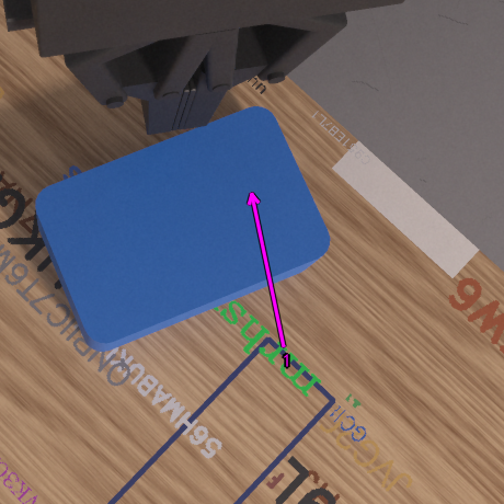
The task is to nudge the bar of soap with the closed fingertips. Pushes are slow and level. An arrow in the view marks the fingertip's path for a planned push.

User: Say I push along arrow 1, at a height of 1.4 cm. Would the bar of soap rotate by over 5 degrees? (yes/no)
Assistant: yes
